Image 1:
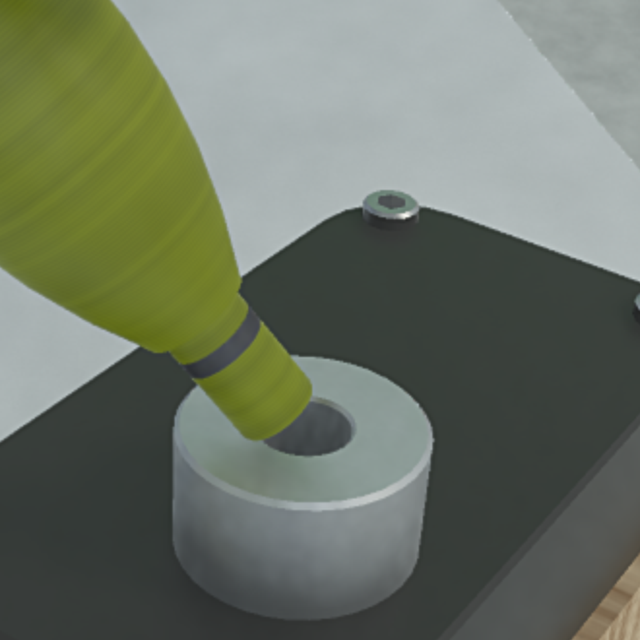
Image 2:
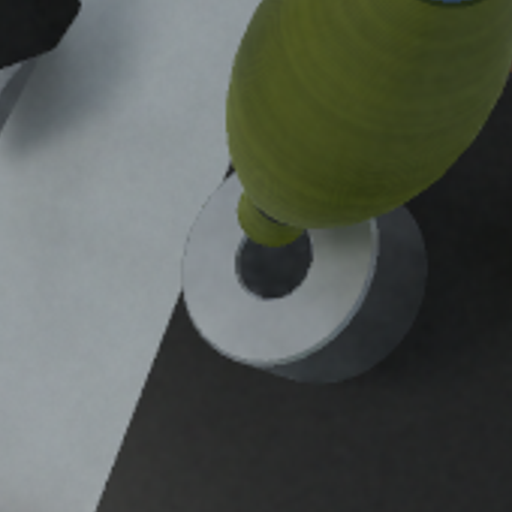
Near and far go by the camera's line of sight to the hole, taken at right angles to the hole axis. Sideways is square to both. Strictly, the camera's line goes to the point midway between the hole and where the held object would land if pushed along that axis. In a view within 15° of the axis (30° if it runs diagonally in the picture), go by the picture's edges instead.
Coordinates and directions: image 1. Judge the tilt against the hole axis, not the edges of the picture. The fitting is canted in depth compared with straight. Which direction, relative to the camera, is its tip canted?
Toward the camera

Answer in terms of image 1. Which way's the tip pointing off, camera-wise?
Toward the camera.

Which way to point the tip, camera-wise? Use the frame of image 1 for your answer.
Away from the camera.

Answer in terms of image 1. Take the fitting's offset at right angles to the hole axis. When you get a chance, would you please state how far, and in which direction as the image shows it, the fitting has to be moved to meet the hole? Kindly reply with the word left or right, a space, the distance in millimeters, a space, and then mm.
right 1.9 mm

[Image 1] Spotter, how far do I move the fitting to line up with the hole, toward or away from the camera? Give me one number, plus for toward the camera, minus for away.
-2.9 mm

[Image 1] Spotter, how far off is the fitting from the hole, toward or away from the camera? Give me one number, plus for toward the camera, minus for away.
+2.9 mm

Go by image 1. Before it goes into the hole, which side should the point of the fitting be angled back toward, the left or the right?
It should be angled back toward the left.
